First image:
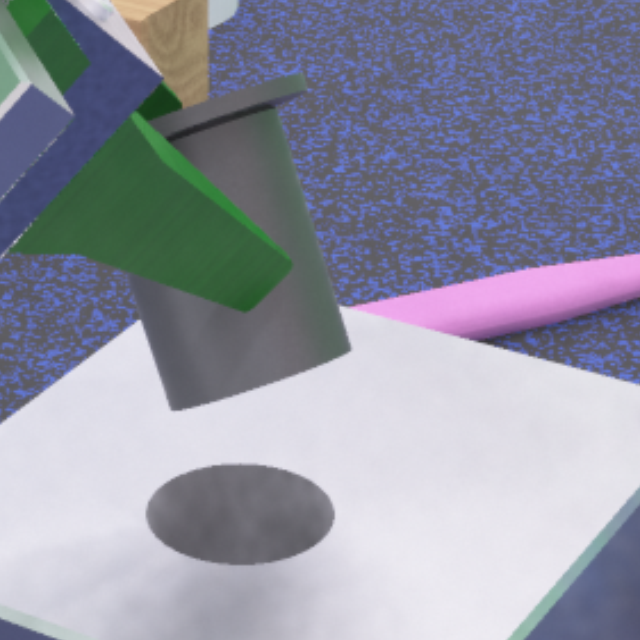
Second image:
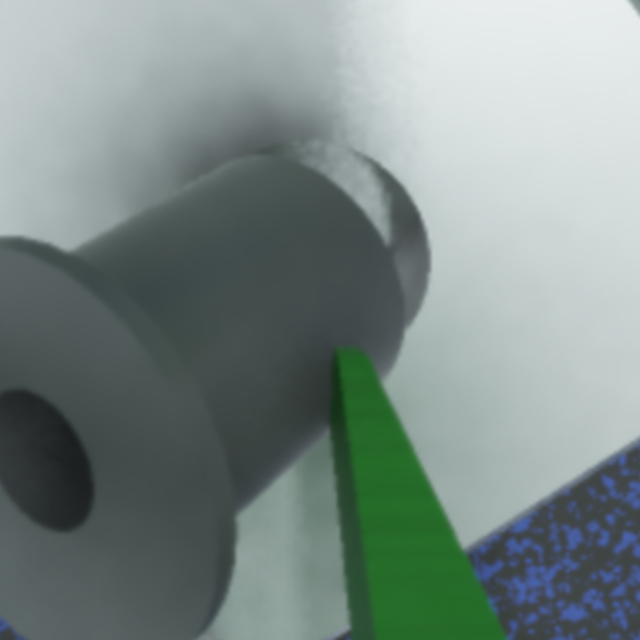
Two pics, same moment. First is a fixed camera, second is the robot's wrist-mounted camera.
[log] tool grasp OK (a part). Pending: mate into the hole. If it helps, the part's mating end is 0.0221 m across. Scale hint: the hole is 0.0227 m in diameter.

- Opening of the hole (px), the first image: [240, 512]
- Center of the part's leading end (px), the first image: [260, 379]
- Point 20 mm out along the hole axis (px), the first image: [242, 364]
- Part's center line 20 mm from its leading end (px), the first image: [207, 212]
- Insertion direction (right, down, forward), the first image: [0.03, 0.78, 0.63]
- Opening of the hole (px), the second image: [311, 256]
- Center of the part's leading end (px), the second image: [288, 281]
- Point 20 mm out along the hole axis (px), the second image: [301, 329]
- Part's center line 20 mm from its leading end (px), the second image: [139, 387]
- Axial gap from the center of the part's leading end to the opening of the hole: 0.0167 m
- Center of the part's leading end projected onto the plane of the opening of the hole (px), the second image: [297, 226]
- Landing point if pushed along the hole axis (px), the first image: [258, 502]
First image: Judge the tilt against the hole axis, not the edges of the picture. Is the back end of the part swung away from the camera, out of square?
Yes
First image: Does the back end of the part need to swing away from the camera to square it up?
No
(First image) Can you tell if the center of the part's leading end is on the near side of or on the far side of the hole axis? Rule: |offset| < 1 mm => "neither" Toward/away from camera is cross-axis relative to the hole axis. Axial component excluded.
Far side
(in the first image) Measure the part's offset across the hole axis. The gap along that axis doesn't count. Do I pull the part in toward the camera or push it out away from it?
Pull it in toward the camera, 2.4 mm.
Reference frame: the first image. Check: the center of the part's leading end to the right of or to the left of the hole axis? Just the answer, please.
Right
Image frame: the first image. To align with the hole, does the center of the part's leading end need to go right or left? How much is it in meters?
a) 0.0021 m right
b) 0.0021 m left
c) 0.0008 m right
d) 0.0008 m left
b
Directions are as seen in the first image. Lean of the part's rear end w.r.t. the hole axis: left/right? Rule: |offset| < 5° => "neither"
Left
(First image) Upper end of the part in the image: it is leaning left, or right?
left
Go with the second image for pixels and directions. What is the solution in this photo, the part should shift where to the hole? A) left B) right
B
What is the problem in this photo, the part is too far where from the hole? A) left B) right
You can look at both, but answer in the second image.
A
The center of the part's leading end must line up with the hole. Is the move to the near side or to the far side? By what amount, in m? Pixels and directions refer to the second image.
0.0027 m to the far side
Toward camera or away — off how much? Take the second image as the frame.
2.7 mm toward the camera.
